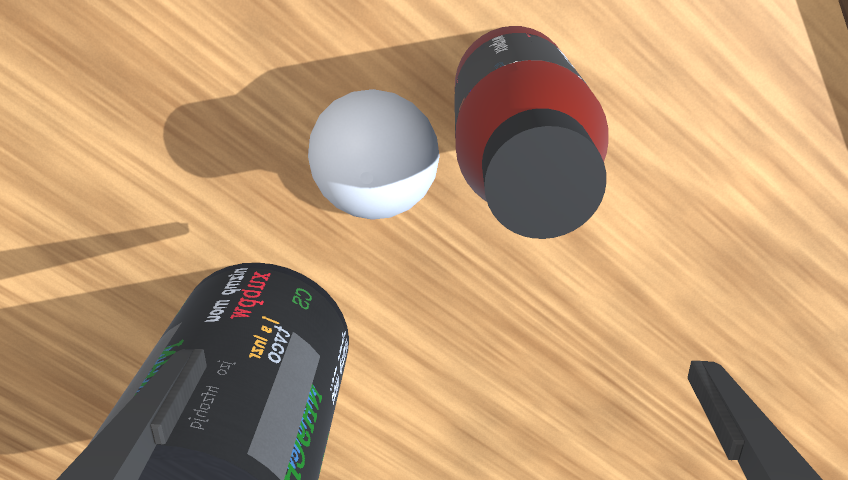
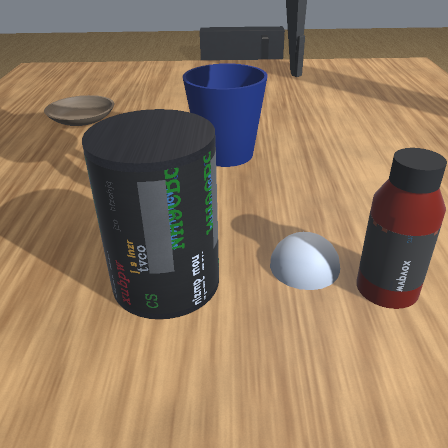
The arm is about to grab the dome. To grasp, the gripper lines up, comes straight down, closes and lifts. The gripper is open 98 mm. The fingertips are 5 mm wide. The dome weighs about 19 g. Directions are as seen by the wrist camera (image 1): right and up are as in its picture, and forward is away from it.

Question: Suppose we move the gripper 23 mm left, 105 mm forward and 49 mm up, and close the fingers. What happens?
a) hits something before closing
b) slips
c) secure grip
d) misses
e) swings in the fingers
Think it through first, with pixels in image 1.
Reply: Open fingertips: [236, 170] and [506, 174]
Their height above the table: 16 mm
Way in: clear.
The fingers overlap it by 9 mm from their tips.
They meet a corner or a slope.
That's too steep for friction to hold.
Answer: b
